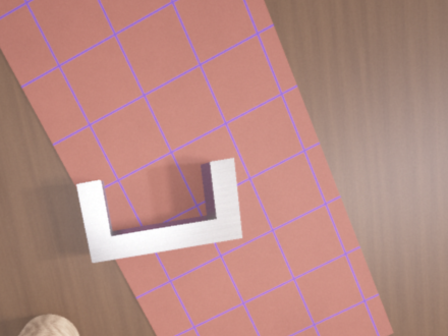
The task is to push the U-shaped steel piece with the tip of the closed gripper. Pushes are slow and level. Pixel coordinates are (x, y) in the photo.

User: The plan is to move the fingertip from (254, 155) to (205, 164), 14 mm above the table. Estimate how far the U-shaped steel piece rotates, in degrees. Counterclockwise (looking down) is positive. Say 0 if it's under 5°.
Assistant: 10

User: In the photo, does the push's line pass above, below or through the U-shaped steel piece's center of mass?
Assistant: Above it

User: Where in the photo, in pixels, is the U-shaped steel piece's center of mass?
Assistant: (160, 220)

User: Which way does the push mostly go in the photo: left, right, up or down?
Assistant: left
